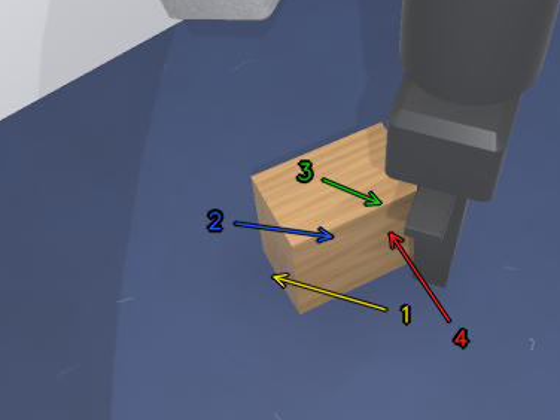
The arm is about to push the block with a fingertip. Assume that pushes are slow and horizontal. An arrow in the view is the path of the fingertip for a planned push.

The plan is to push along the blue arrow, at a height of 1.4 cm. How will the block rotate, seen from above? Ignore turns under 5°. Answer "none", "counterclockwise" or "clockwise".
counterclockwise
